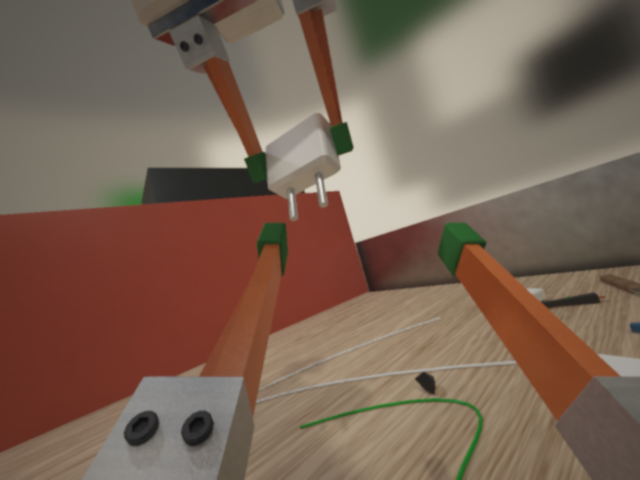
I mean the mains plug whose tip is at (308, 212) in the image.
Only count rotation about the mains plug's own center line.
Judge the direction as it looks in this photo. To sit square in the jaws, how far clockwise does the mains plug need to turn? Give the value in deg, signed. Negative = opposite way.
15
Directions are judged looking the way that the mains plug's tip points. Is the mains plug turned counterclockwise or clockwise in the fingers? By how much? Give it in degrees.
15° clockwise
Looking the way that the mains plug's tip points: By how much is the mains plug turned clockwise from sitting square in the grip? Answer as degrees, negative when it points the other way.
15
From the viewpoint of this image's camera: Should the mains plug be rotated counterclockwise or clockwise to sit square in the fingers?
clockwise
